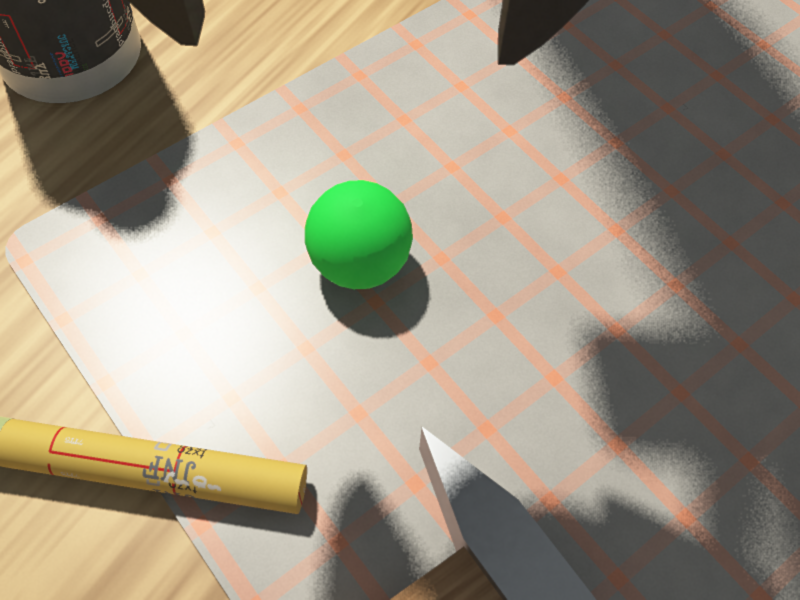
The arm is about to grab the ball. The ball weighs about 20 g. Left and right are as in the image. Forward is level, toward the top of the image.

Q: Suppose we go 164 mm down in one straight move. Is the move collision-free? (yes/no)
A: no
